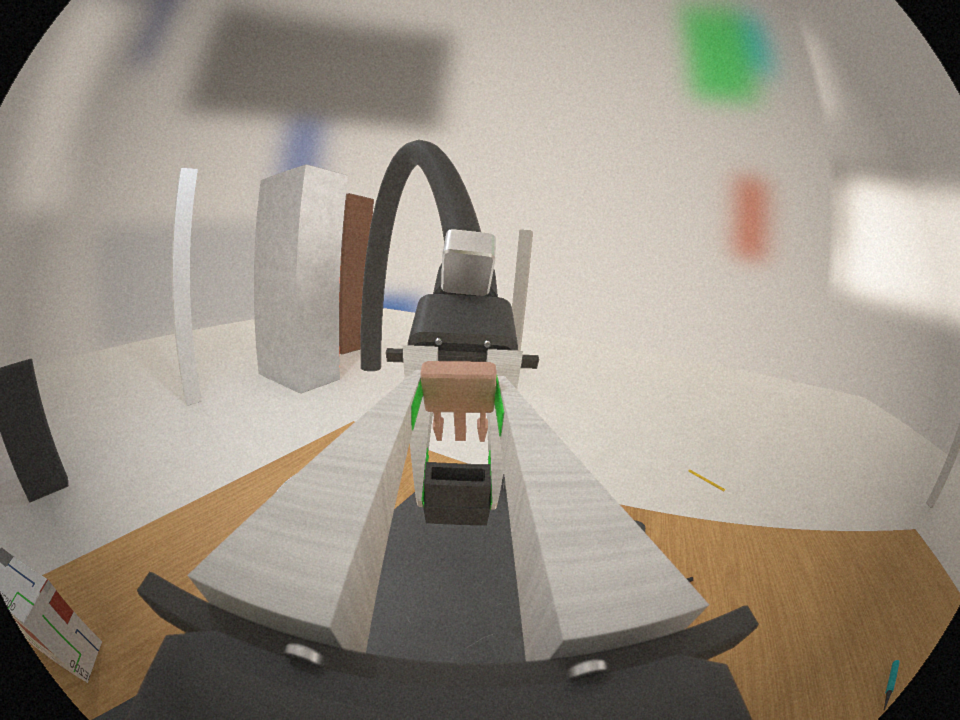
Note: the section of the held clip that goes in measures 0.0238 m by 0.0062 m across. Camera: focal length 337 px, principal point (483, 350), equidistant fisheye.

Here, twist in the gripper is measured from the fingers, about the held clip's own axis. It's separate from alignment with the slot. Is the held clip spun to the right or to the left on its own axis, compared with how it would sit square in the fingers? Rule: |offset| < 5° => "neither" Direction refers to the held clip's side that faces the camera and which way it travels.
neither
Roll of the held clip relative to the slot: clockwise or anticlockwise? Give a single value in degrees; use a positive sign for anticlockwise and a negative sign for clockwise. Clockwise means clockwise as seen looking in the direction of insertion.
-1
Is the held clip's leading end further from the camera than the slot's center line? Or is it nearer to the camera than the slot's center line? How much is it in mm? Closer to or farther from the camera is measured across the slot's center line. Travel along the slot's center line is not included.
12.7 mm further
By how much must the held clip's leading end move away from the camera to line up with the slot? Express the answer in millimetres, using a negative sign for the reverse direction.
-12.7
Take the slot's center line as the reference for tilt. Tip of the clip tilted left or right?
Right
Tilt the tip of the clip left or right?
Left
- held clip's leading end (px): (460, 436)
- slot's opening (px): (457, 474)
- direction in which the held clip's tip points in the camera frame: [-0.02, 0.79, 0.61]
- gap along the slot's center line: 12.3 mm
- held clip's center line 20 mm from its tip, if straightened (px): (462, 405)
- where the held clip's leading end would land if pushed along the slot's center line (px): (460, 451)
